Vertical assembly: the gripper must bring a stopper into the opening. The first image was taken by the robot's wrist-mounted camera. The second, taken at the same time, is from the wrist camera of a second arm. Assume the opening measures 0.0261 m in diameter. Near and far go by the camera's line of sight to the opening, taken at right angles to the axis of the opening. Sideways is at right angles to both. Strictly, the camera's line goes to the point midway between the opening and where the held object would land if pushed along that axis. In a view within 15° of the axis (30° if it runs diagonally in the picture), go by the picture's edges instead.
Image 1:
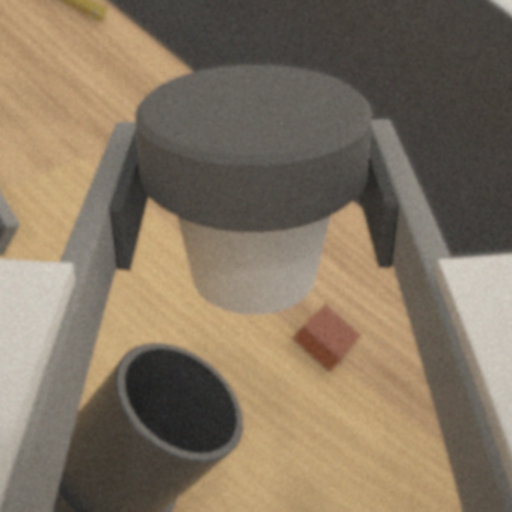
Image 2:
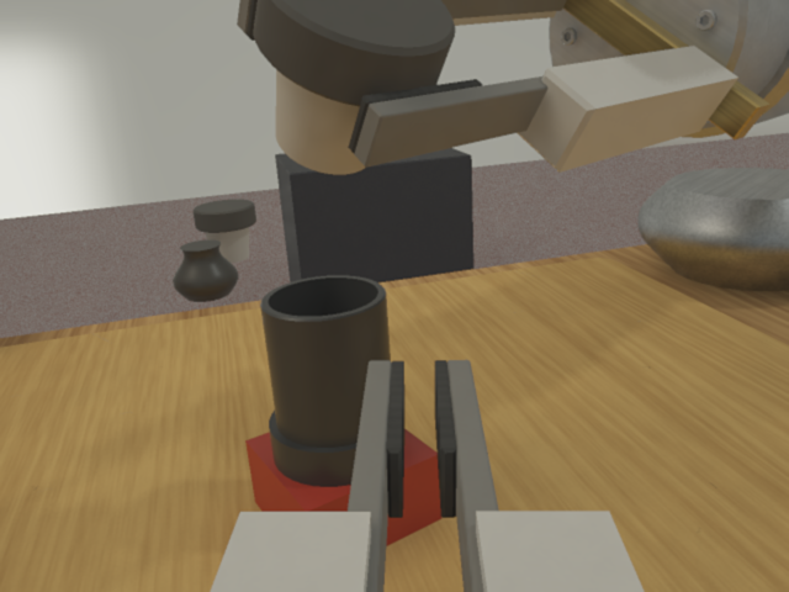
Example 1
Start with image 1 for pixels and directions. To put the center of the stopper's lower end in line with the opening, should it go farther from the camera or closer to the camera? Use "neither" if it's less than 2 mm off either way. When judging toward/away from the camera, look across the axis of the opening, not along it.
farther

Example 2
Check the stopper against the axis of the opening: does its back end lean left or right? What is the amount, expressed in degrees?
left, 30.0°

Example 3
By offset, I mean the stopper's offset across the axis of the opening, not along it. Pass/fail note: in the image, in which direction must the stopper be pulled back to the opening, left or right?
Right
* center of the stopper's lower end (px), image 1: (253, 275)
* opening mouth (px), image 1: (182, 399)
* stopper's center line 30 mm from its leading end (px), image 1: (253, 117)
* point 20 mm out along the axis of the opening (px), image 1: (234, 342)
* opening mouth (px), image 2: (323, 295)
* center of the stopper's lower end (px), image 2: (325, 142)
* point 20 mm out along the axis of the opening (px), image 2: (315, 213)
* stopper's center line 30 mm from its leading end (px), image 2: (359, 7)
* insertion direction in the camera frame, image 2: [0.06, 0.93, 0.35]
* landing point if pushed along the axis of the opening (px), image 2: (340, 301)
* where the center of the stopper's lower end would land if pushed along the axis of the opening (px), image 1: (155, 389)

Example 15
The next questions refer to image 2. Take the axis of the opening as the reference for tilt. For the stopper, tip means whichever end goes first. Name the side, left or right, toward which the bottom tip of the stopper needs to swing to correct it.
right
